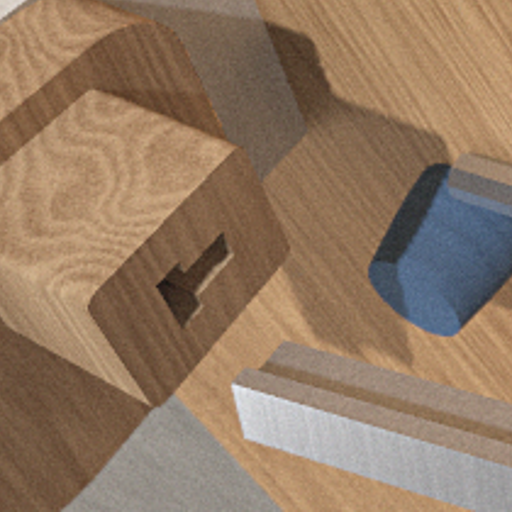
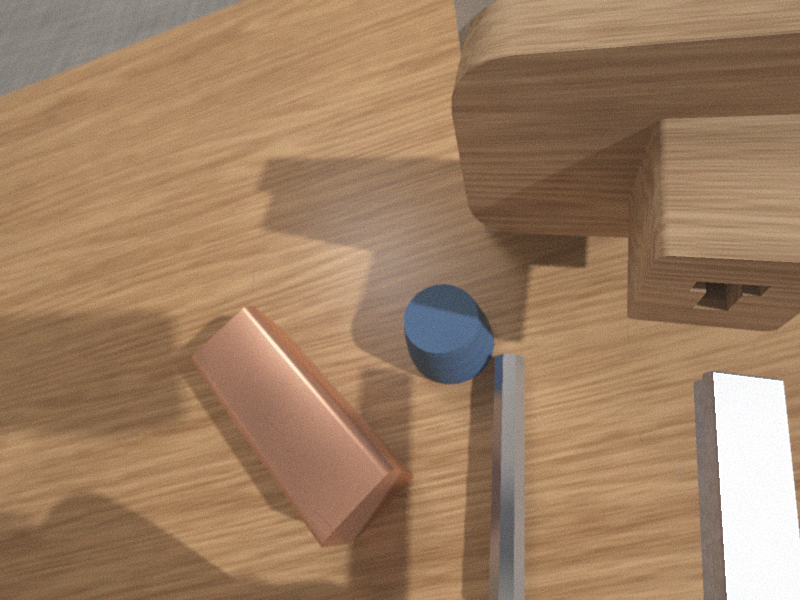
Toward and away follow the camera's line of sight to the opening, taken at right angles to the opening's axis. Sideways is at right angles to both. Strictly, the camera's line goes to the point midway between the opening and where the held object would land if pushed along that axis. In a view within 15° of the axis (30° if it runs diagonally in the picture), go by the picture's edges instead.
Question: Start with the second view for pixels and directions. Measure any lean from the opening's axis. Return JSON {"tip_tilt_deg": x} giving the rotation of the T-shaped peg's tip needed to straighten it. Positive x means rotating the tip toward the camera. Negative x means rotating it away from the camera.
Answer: {"tip_tilt_deg": -8}
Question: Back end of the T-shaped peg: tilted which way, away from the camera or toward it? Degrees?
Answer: Away from the camera, 8°
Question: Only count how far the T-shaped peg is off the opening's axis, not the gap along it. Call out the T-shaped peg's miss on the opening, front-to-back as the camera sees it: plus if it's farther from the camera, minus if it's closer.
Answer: -6.6 mm
